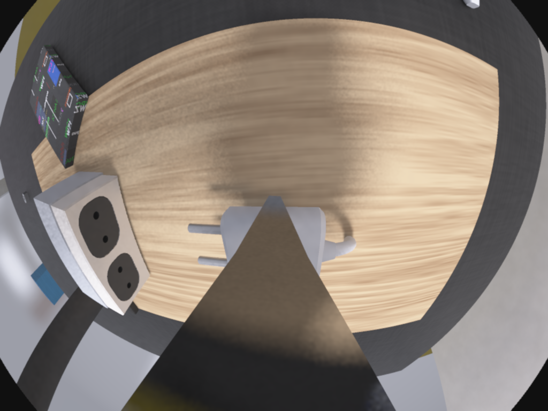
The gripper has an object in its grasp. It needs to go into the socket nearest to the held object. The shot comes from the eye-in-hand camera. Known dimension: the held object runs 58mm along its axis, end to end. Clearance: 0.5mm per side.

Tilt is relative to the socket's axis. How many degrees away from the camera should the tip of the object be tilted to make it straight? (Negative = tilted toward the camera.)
-4.6°
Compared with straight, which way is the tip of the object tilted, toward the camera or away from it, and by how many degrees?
Away from the camera, 4.6°
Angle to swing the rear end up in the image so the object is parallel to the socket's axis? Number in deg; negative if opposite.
-5.0
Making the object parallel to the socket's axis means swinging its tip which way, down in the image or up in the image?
up
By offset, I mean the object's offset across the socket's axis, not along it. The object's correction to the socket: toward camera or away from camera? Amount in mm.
Away from camera, 4.5 mm.
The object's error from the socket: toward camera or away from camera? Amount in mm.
Toward camera, 4.5 mm.
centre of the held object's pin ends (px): (194, 244)
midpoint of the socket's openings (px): (100, 227)
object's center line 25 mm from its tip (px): (244, 248)
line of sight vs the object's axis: 61.0°
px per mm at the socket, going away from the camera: 1.1
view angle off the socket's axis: 37.9°
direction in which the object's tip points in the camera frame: [-0.99, -0.01, 0.10]
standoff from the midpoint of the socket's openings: 77.8 mm
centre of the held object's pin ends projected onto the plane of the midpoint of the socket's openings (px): (97, 220)
